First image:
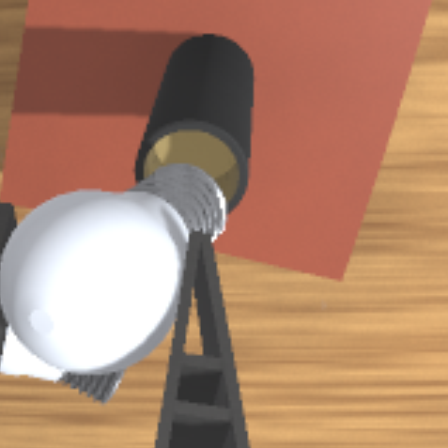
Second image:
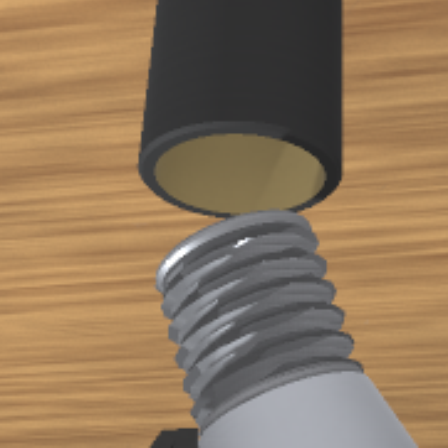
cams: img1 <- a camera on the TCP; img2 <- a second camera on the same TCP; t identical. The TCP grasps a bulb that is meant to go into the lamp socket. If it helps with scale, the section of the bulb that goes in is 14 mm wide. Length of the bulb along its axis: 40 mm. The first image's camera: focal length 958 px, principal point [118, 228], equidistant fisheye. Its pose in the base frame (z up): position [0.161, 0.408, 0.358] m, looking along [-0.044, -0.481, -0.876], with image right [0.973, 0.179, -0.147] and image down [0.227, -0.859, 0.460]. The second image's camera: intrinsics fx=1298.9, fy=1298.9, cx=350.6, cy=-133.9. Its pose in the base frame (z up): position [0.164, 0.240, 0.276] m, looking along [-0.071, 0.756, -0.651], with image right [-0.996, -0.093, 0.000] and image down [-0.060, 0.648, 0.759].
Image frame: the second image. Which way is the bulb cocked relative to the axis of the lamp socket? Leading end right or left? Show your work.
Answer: Leading end at [233, 249]
10 mm back along its center line: [269, 364]
If it were straight, that would be at [225, 371]
The difference has a component of 43.8 px right
At about 12.76 px/mm, that's 43.8 / 12.76 = 3.4 mm
Its back end leans asin(3.4 / 10) = 20° that way, so its leading end points left
So: left
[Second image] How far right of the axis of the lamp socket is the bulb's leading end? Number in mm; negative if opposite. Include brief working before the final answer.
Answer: Leading end at [233, 249], lamp socket at [240, 176]
Gap along the axis ≈ 7.5 mm
Pushed straight in, it lands at [238, 167]
Its miss has a component of 2.5 px left
Scale that way ≈ 11.46 px/mm
Offset = 2.5 / 11.46 = 0.2 mm
So: -0.2
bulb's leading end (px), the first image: [186, 205]
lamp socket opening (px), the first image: [191, 174]
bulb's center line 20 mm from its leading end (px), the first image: [123, 255]
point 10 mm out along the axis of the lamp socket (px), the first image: [185, 202]
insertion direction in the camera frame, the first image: [0.15, -0.46, 0.88]
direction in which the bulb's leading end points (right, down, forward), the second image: [-0.34, -0.73, 0.59]
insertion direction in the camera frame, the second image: [0.00, -0.76, 0.65]
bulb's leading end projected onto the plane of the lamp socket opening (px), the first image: [190, 184]
